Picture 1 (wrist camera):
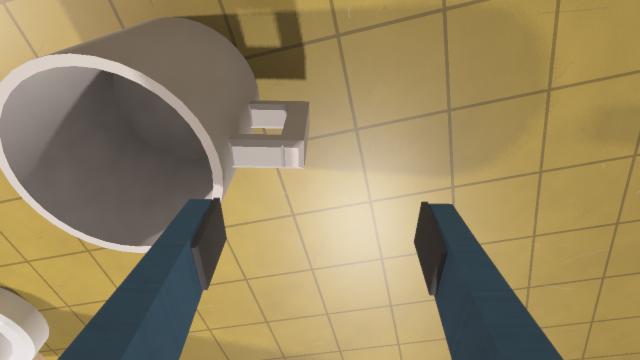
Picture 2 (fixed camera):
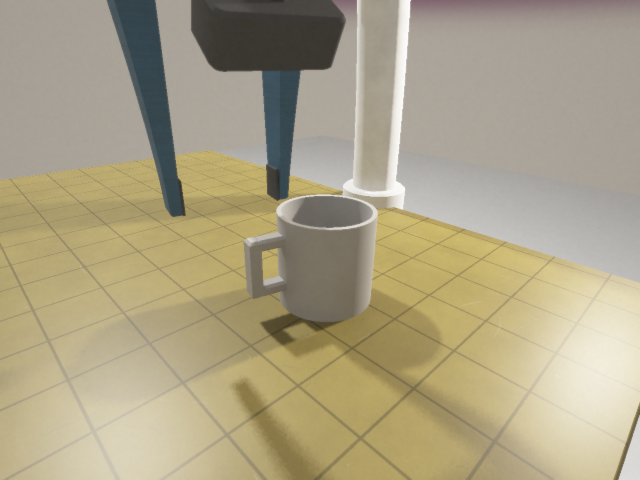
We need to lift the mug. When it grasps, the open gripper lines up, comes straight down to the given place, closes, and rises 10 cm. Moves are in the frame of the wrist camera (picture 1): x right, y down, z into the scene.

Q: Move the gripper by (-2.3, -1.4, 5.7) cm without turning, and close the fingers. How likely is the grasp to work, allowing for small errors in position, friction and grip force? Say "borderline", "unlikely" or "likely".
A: unlikely

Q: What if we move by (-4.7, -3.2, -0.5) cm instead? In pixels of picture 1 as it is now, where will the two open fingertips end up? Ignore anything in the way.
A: (70, 118) and (270, 121)

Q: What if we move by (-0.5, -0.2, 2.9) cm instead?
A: (230, 206) and (385, 209)
